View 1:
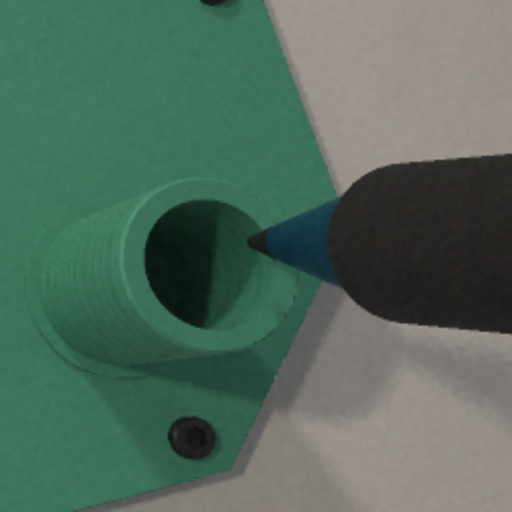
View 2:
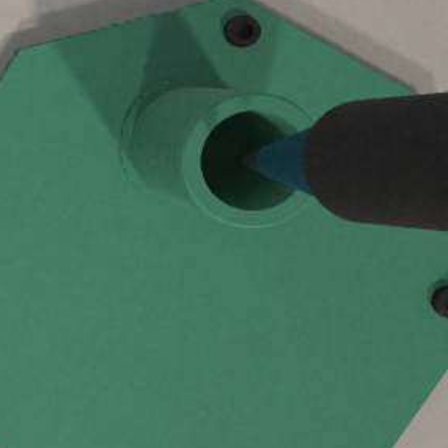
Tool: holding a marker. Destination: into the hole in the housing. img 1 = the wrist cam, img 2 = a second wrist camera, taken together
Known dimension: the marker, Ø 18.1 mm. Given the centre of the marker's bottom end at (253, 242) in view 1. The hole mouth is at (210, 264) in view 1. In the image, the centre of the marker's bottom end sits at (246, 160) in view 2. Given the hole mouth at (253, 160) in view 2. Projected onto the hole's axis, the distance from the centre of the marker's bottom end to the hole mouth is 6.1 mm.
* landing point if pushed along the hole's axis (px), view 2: (232, 157)
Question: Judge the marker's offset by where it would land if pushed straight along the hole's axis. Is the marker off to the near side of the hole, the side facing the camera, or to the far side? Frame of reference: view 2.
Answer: near
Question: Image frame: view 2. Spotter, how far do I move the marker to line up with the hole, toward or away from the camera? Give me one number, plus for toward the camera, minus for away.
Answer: -3.8 mm
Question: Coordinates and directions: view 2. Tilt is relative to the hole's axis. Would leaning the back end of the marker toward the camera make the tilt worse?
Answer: No
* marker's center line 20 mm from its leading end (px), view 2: (314, 161)
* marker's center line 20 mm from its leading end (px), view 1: (343, 242)
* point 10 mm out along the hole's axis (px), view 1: (248, 254)
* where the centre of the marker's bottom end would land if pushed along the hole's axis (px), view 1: (230, 248)
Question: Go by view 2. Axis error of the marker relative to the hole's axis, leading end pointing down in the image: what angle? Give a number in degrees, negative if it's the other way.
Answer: 7
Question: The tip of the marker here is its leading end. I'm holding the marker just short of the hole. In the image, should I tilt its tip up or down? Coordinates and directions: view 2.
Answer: Up
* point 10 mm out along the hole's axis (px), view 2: (278, 166)
